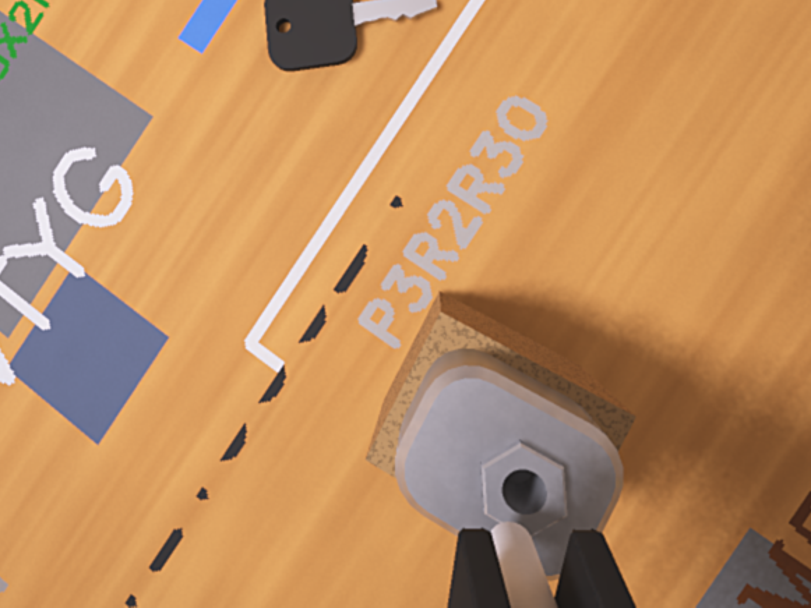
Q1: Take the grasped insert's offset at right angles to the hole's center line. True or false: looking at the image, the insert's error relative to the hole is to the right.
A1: False
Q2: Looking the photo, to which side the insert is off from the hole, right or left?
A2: Left
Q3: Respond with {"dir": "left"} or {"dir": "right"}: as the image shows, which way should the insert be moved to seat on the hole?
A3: {"dir": "right"}
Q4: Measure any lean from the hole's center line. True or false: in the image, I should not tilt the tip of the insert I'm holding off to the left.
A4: True
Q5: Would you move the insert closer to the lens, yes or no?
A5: Yes
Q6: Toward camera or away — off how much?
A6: 3.9 mm away from the camera.
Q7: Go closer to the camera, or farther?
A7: Closer.
